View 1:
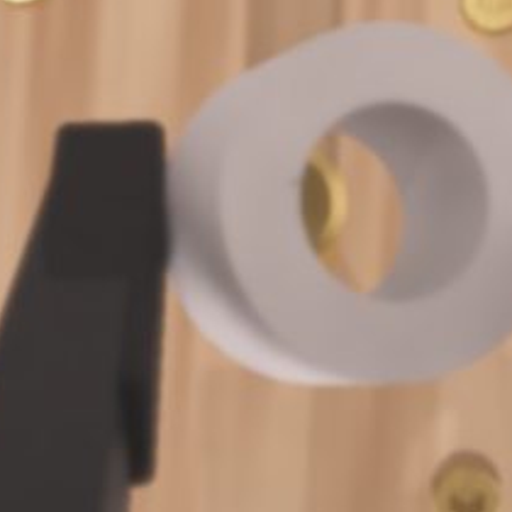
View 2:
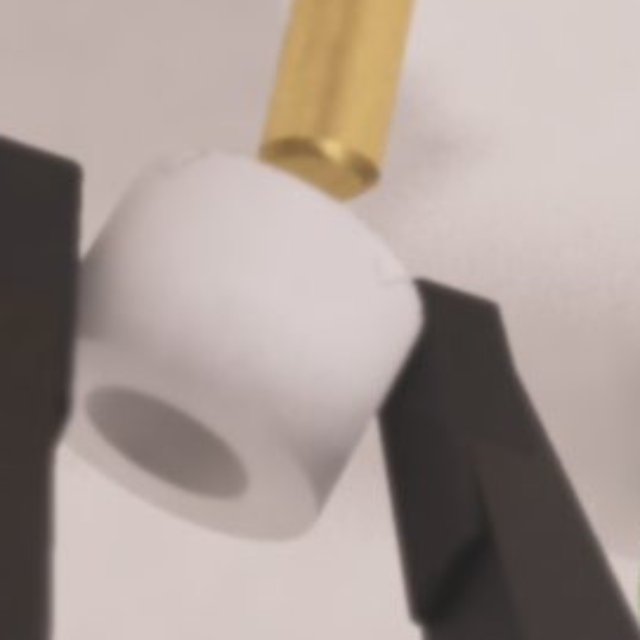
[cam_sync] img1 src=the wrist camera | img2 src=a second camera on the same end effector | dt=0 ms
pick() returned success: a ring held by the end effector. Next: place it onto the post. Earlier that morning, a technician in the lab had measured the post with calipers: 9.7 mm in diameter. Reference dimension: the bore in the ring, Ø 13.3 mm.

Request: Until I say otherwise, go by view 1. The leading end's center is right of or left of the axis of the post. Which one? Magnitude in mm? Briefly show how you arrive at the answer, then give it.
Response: Leading end at (316, 219), post at (283, 202)
Gap along the axis ≈ 8.1 mm
Pushed straight on, it lands at (316, 228)
Its miss has a component of 32.4 px right
Scale that way ≈ 13.02 px/mm
Offset = 32.4 / 13.02 = 2.5 mm
=> 2.5 mm right
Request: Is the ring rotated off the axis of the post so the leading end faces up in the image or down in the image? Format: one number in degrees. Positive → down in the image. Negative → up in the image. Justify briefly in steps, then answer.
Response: Leading end at (316, 219)
10 mm back along its center line: (360, 209)
If it were straight, that would be at (318, 207)
The difference has a component of 1.3 px down in the image
At about 14.46 px/mm, that's 1.3 / 14.46 = 0.1 mm
Its rear end leans asin(0.1 / 10) = 1° that way, so its leading end points up in the image
=> -1
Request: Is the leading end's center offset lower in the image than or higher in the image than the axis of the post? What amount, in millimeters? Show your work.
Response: Leading end at (316, 219), post at (283, 202)
Gap along the axis ≈ 8.1 mm
Pushed straight on, it lands at (316, 228)
Its miss has a component of 25.9 px down in the image
Scale that way ≈ 12.98 px/mm
Offset = 25.9 / 12.98 = 2.0 mm
=> 2.0 mm lower
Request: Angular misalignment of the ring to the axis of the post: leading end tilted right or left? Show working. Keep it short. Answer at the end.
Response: Leading end at (316, 219)
10 mm back along its center line: (360, 209)
If it were straight, that would be at (318, 207)
The difference has a component of 42.2 px right
At about 14.51 px/mm, that's 42.2 / 14.51 = 2.9 mm
Its rear end leans asin(2.9 / 10) = 17° that way, so its leading end points left
=> left
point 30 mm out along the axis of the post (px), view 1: (280, 160)
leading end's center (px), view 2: (275, 256)
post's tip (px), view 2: (315, 179)
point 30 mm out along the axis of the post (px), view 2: (237, 549)
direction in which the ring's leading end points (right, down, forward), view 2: [0.46, -0.77, 0.44]
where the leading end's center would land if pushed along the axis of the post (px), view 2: (296, 160)
